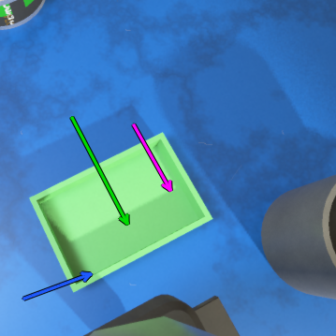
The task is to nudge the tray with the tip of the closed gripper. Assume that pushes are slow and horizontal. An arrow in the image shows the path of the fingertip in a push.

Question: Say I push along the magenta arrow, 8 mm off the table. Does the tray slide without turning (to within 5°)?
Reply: No.
